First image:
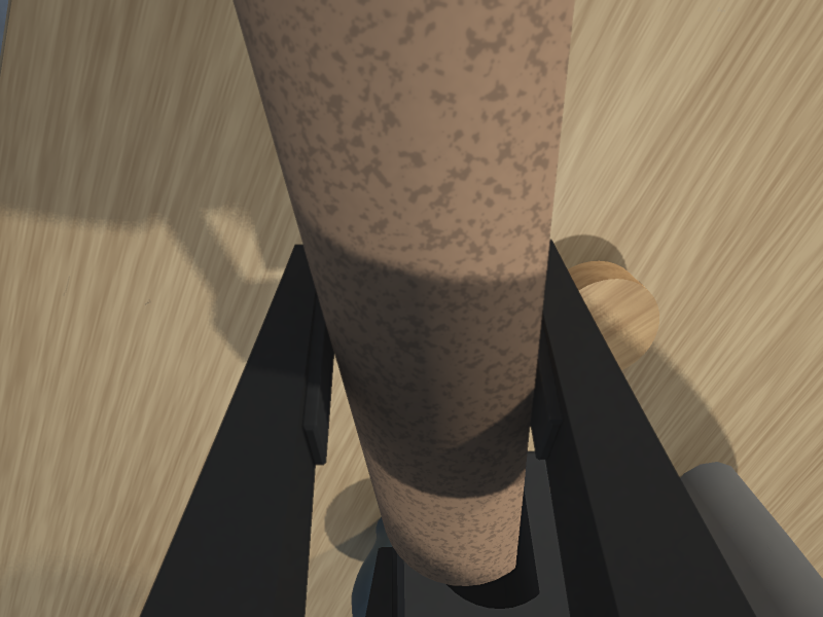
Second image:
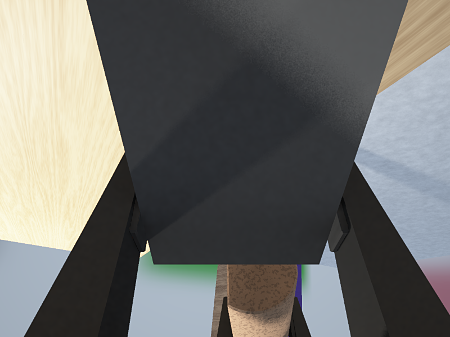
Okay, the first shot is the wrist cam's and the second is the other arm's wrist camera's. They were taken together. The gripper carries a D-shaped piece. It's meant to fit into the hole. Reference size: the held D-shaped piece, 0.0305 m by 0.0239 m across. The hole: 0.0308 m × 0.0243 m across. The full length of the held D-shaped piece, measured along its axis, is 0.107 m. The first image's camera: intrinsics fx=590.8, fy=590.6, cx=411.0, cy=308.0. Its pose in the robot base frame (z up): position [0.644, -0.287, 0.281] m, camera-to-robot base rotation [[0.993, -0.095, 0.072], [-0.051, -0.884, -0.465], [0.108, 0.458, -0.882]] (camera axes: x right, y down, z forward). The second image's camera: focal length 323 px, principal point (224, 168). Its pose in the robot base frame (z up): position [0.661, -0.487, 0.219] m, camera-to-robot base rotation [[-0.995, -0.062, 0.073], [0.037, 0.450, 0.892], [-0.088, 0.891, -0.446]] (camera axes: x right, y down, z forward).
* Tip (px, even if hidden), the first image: (461, 503)
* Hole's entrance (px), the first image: (493, 536)
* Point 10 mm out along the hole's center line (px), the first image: (497, 521)
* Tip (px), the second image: (252, 267)
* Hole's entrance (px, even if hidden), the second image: (224, 202)
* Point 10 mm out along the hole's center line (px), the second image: (224, 224)
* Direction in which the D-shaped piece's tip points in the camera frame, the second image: [-0.08, -0.71, -0.70]
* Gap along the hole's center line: 28.8 mm
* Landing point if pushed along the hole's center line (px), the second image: (257, 210)
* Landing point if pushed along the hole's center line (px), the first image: (453, 552)

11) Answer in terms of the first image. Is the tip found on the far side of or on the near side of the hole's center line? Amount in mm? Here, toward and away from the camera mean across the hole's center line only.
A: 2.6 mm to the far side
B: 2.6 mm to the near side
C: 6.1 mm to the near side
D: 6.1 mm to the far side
C

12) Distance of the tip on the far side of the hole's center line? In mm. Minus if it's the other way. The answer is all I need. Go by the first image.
-6.1

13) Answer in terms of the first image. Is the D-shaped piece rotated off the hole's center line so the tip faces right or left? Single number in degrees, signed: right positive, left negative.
5.7

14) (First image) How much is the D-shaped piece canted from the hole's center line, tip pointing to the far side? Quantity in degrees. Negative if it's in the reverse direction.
-2.4

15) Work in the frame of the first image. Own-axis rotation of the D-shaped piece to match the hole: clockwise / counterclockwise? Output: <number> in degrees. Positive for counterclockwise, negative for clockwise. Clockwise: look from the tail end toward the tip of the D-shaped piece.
0.7
